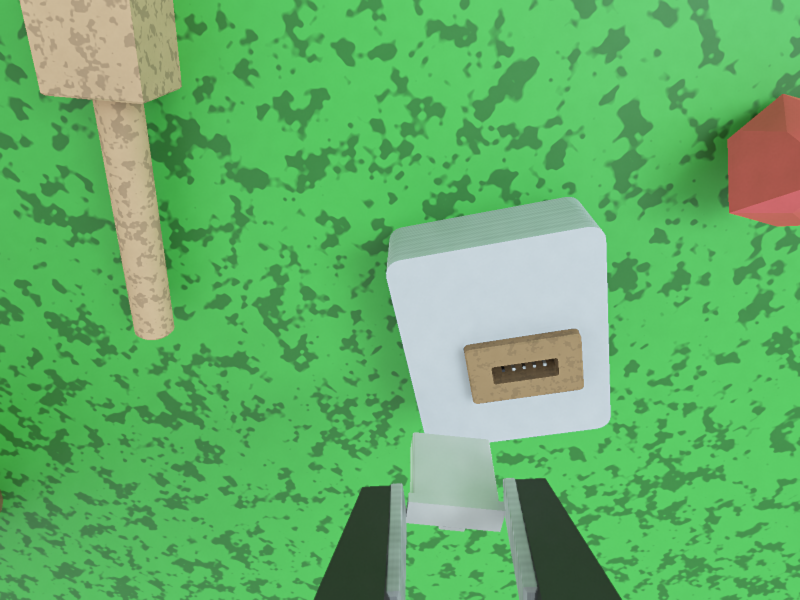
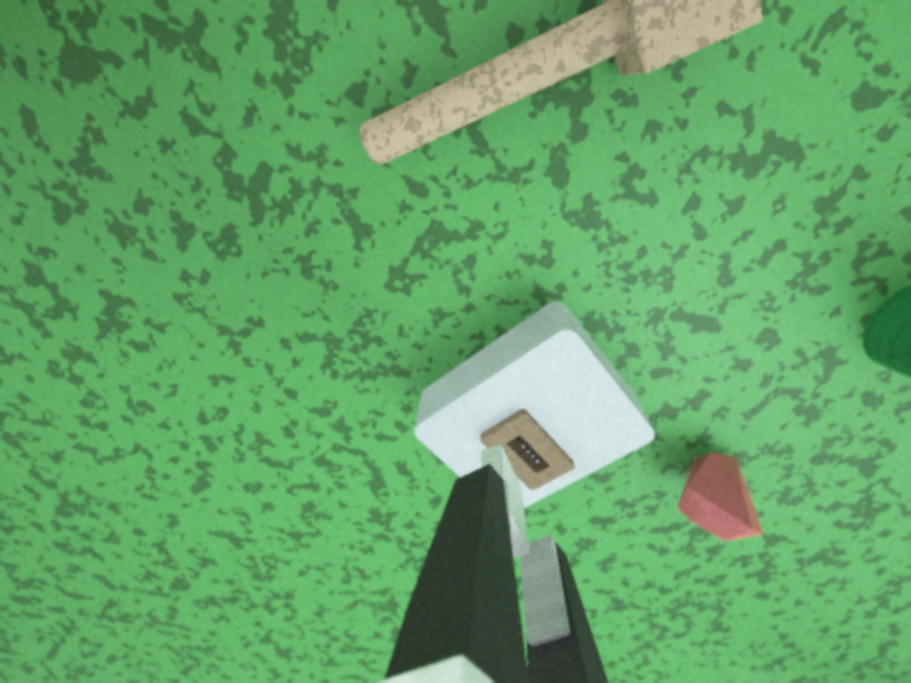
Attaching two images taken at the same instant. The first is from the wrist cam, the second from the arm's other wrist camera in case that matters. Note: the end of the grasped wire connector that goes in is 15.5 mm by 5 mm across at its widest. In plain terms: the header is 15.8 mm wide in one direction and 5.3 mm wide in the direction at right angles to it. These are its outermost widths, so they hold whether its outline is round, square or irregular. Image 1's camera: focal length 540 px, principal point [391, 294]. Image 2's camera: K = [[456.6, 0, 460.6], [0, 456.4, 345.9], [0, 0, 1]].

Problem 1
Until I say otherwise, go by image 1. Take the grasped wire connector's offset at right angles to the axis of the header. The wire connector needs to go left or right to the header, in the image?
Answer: Right
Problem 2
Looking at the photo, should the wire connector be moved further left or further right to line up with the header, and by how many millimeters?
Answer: Further right, 19 mm
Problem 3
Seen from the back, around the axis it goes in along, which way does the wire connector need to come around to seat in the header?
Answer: Counterclockwise
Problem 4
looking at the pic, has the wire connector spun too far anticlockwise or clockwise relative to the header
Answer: clockwise
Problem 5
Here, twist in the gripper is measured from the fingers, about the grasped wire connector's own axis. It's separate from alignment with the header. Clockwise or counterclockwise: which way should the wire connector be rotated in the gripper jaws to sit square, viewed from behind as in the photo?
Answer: Counterclockwise
